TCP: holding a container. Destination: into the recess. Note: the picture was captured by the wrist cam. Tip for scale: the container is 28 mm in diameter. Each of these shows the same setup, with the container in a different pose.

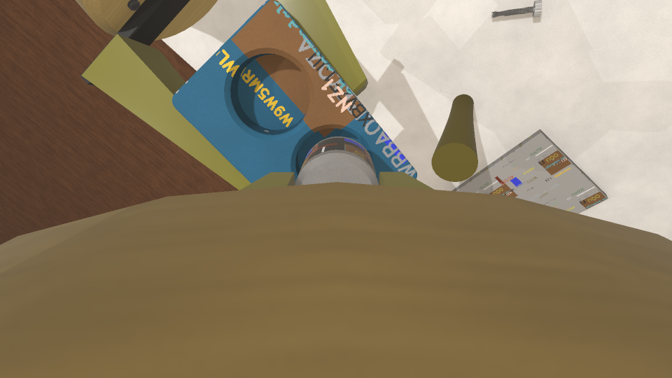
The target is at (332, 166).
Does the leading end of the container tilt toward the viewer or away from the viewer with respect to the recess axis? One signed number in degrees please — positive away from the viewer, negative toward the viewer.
0

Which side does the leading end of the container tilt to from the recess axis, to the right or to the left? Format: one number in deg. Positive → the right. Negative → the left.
3

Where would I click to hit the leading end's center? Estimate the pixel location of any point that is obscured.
(338, 169)

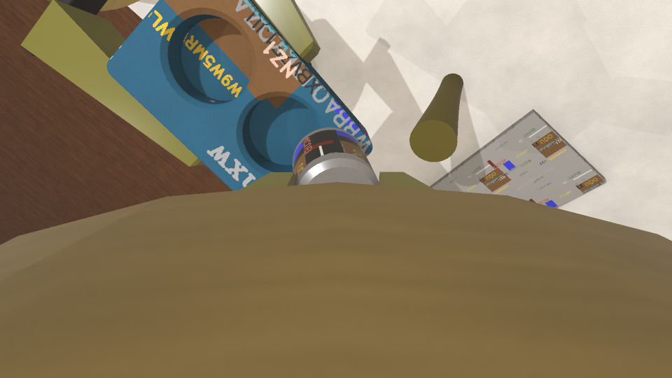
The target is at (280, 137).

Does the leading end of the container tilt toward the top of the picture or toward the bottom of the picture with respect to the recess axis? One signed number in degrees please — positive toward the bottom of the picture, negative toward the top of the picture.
-10

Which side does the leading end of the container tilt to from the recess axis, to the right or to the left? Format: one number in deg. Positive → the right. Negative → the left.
-8

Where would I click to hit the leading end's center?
(327, 159)

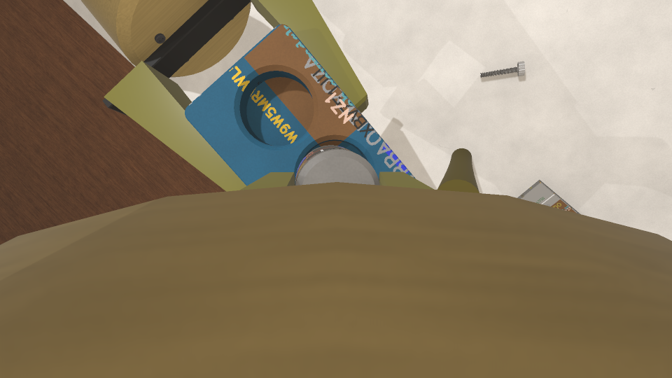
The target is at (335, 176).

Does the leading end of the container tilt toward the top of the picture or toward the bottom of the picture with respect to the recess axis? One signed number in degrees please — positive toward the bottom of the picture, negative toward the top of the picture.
-4

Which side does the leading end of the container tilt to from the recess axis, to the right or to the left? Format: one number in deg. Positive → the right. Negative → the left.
-5

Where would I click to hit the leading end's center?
(330, 179)

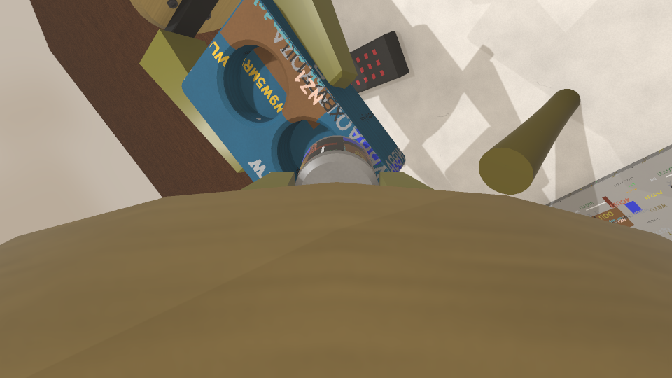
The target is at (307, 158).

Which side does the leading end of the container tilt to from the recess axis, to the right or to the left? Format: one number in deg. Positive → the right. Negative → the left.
-22

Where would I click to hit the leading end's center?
(336, 168)

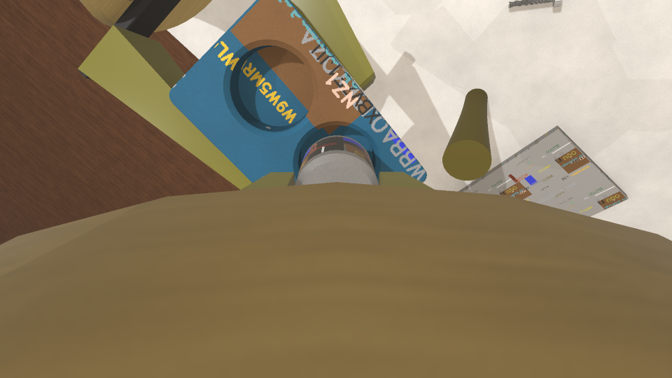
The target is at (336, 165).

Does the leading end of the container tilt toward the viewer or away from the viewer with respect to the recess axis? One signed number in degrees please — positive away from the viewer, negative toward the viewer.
0

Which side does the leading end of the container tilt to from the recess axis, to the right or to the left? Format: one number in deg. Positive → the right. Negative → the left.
0

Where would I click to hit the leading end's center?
(336, 168)
